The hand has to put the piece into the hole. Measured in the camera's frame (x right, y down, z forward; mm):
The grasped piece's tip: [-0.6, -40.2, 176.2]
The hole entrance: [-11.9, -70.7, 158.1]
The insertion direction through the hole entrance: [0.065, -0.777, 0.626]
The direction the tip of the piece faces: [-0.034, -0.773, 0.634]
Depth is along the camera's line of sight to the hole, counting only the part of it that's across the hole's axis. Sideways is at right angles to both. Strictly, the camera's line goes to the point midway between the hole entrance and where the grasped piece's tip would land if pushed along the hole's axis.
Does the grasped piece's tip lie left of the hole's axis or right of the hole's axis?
Right

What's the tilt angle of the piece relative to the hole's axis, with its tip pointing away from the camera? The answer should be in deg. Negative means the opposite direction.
1

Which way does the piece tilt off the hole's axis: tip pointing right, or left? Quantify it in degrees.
6° left

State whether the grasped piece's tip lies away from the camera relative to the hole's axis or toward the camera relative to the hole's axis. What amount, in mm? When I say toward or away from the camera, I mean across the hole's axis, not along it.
31 mm away
